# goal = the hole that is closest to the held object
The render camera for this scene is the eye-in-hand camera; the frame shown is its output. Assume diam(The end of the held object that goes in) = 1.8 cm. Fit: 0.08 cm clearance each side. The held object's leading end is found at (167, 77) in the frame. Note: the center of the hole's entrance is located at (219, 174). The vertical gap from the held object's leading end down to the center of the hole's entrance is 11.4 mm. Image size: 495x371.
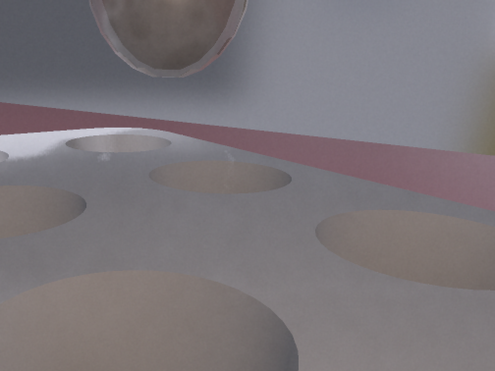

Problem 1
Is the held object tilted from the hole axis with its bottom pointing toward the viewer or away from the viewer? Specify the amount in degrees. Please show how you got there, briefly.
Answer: If it were straight, the held object would be seen about 88° from end-on
It's seen about 90° from end-on
Its top leans 90 - 88 = 2° away from the viewer, so its bottom points toward the viewer
=> 2 degrees toward
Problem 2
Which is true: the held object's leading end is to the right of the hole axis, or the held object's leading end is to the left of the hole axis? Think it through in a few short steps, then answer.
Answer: Bottom at (167, 77), hole at (219, 174)
Gap along the axis ≈ 11.4 mm
Pushed straight in, it lands at (167, 177)
Its miss has a component of 51.9 px to the left
Scale that way ≈ 7.37 px/mm
Offset = 51.9 / 7.37 = 7.0 mm
=> Left
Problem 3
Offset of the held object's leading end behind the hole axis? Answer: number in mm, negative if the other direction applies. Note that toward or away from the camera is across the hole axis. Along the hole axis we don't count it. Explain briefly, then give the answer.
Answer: Bottom at (167, 77), hole at (219, 174)
Gap along the axis ≈ 11.4 mm
Pushed straight in, it lands at (167, 177)
Its miss has a component of 3.7 px toward the viewer
Scale that way ≈ 1.71 px/mm
Offset = 3.7 / 1.71 = 2.2 mm
=> -2.2
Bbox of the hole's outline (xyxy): [149, 160, 291, 193]
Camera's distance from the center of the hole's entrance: 6.5 cm
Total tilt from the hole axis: 3 degrees
